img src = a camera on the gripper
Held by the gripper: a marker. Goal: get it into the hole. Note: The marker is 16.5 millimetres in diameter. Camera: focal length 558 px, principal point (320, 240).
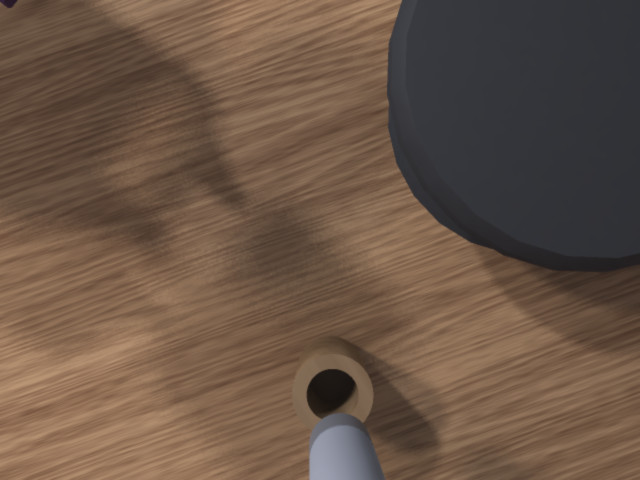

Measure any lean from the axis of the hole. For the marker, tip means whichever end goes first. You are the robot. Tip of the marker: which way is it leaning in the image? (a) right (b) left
b
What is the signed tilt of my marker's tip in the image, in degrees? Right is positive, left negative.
-2°
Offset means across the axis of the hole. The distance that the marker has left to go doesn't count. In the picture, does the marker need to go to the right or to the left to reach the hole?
It needs to go to the left.
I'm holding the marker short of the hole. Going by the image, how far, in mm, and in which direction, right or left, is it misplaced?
1 mm, right
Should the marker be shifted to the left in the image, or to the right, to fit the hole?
It should be shifted to the left.
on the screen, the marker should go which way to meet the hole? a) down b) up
b
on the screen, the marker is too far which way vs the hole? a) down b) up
a
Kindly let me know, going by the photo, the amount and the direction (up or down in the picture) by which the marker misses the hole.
Down, 5 mm
